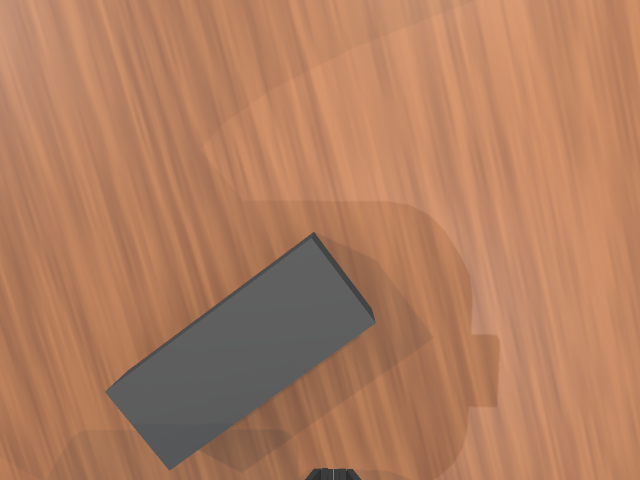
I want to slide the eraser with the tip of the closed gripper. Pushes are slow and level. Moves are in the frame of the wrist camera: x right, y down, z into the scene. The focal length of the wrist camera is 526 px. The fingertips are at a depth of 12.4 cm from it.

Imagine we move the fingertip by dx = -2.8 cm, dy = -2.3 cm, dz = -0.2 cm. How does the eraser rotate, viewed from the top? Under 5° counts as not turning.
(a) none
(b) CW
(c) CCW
b
